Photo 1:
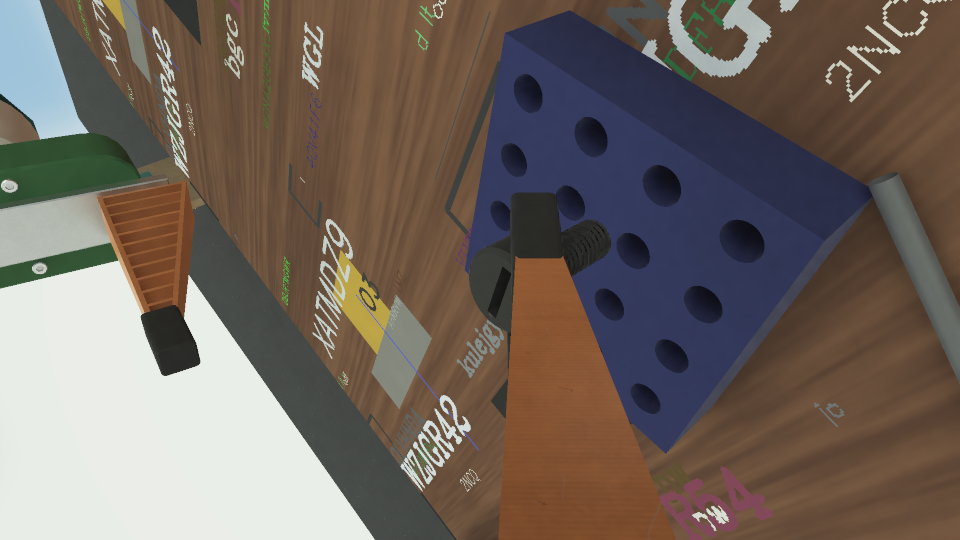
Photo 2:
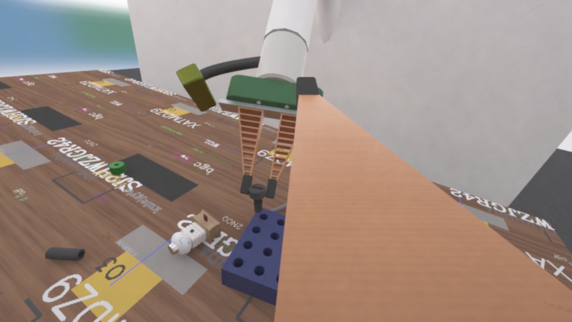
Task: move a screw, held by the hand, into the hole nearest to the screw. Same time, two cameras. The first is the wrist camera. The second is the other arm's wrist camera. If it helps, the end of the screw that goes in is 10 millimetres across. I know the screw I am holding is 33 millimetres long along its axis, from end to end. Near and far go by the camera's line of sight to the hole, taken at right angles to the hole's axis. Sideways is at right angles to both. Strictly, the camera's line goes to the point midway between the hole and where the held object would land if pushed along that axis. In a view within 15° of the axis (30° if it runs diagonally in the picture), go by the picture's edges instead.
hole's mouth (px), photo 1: [661, 186]
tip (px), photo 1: [594, 238]
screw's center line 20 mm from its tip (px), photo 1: [539, 269]
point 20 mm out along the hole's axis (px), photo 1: [613, 216]
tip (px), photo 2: [258, 210]
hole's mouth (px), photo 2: [256, 229]
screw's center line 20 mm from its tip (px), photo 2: [257, 197]
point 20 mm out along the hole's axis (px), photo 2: [257, 218]
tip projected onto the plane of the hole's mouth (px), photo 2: [256, 228]
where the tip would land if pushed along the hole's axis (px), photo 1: [668, 189]
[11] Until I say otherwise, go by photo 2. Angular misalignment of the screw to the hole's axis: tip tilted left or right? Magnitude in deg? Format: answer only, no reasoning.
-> 6° right
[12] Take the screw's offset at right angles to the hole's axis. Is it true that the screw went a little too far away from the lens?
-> Yes
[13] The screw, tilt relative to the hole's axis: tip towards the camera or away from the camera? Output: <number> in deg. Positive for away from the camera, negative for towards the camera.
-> -3
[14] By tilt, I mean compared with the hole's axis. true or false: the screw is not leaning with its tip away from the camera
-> true
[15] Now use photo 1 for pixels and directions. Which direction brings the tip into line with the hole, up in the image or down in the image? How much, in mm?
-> 1.8 mm up
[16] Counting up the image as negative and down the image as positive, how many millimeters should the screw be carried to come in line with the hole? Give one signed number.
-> -1.8 mm
